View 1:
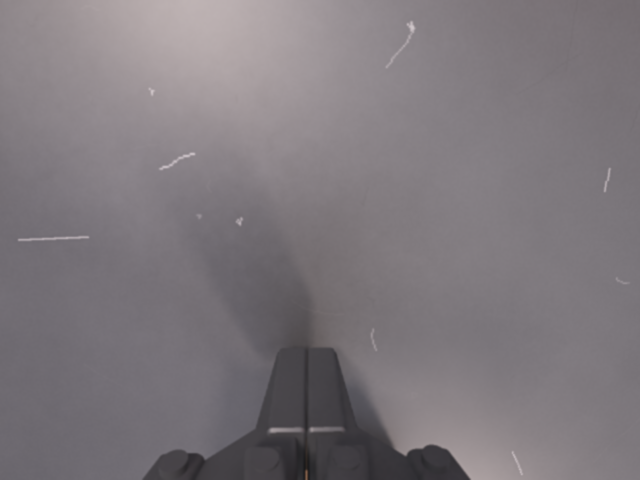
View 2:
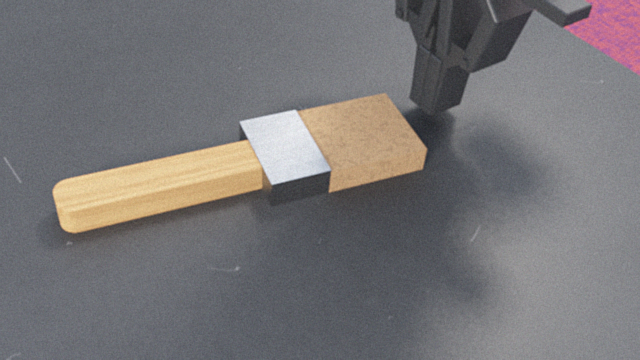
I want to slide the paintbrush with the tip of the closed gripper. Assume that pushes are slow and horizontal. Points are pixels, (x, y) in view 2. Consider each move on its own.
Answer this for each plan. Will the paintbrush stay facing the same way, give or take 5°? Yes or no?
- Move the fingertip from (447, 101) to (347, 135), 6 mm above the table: Yes
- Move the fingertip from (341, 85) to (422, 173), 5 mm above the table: No
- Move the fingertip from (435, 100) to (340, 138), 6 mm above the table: Yes
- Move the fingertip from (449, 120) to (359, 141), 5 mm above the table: Yes
